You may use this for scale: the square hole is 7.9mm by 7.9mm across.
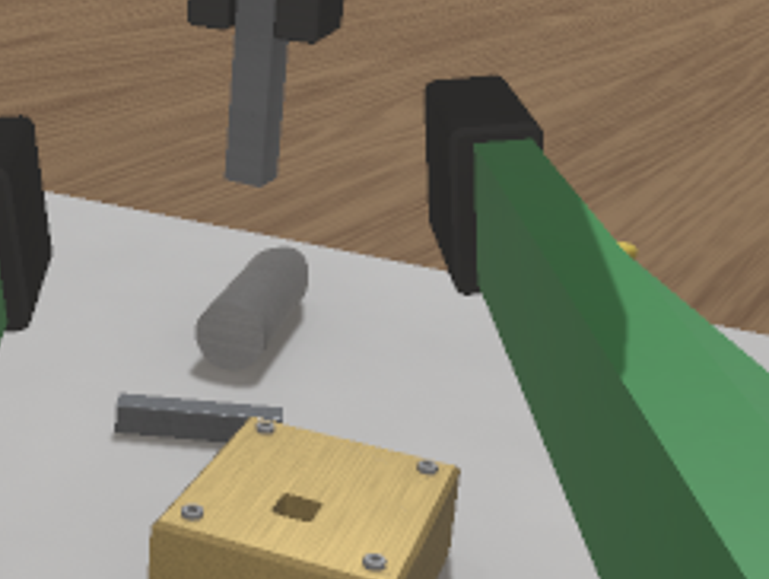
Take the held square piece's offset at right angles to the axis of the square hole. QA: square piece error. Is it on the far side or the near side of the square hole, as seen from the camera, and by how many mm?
Far side, 4.4 mm
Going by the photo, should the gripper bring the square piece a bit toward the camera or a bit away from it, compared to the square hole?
A bit toward the camera, 4.4 mm.
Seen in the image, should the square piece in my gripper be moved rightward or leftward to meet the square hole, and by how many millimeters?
Rightward, 12.9 mm
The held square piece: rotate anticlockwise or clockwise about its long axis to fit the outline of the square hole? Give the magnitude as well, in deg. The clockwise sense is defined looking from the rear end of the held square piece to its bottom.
Unclear from this view: somewhere between 1° clockwise and 34° anticlockwise. A closer look or another angle would help.
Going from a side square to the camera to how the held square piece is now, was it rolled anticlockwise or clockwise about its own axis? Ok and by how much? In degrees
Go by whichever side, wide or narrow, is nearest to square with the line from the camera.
Unclear from this view: probably between 41° clockwise and 5° clockwise. I'd look again from closer, or from another side.
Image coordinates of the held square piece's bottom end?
(250,177)
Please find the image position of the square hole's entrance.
(297,507)
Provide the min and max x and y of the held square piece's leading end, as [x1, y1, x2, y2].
[222, 168, 278, 187]
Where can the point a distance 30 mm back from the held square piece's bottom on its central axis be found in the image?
(264,5)
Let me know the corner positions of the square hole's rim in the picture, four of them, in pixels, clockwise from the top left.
(283,492), (324,503), (310,523), (269,512)
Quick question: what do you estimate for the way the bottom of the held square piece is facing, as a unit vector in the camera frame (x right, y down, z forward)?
[-0.07, 0.94, 0.33]
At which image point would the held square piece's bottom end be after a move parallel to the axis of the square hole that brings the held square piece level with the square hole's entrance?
(227,488)
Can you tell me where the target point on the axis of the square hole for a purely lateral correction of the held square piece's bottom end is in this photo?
(326,191)
